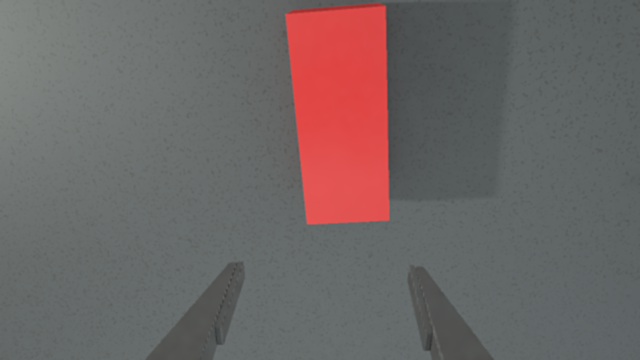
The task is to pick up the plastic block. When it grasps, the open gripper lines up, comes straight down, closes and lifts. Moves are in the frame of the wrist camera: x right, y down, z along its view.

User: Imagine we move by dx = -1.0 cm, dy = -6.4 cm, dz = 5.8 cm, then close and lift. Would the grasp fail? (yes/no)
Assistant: yes

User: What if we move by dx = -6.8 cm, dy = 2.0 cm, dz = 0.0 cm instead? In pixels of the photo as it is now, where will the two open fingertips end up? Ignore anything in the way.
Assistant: (61, 323) and (222, 327)

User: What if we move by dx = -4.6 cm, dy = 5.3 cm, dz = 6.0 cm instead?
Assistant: (173, 349) and (291, 353)

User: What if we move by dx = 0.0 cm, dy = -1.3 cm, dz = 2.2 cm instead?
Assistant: (253, 228) and (397, 231)

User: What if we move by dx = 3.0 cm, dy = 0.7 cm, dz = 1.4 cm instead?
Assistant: (324, 279) and (474, 282)

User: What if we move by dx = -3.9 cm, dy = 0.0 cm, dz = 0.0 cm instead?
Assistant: (139, 269) and (300, 272)

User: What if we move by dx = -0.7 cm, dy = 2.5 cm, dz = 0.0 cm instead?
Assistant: (224, 335) and (387, 340)

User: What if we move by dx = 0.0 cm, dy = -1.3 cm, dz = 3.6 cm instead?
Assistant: (258, 224) and (391, 226)
